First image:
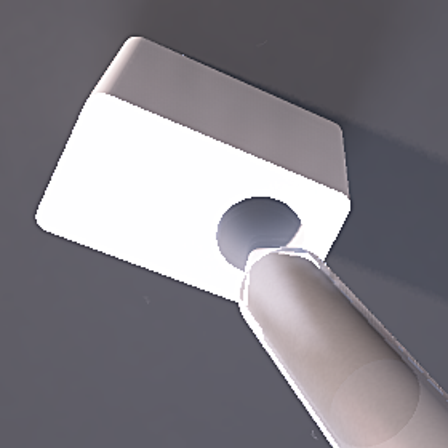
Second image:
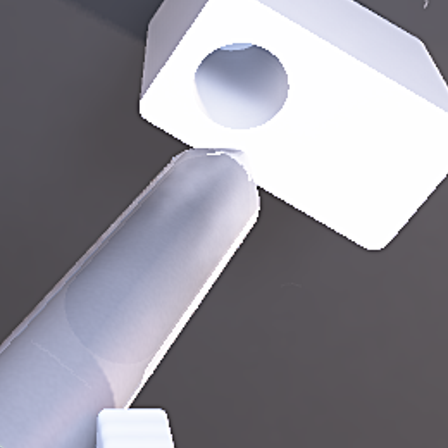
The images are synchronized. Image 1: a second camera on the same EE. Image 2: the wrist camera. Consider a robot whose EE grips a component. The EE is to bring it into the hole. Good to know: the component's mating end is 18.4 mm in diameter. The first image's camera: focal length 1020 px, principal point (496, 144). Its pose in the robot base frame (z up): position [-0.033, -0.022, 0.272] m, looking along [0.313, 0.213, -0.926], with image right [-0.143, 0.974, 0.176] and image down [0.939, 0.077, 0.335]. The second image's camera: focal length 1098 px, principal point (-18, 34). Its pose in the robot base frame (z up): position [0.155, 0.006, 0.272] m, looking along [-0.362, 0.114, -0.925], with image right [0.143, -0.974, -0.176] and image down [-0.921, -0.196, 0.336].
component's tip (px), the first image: (258, 258)
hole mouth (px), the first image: (260, 236)
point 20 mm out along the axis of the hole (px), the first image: (256, 275)
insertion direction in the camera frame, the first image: [-0.18, -0.33, 0.93]
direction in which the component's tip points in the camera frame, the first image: [-0.50, -0.29, 0.81]
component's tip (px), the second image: (237, 159)
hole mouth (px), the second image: (240, 86)
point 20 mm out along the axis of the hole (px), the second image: (244, 125)
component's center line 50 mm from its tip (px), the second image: (138, 284)
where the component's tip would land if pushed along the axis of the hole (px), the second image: (233, 110)
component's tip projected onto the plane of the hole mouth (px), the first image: (262, 213)

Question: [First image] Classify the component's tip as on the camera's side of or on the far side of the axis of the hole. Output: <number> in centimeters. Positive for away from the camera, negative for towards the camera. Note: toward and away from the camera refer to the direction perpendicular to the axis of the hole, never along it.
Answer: -0.6

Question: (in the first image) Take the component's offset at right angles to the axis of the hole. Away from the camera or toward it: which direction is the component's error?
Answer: Toward the camera.

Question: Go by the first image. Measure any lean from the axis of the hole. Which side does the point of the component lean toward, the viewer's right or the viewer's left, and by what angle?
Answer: The viewer's left, 20°

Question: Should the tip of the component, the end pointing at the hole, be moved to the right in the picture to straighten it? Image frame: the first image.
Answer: Yes

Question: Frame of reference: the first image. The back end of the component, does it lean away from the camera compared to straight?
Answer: No

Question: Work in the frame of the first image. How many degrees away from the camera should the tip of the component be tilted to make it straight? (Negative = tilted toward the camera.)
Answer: -3°
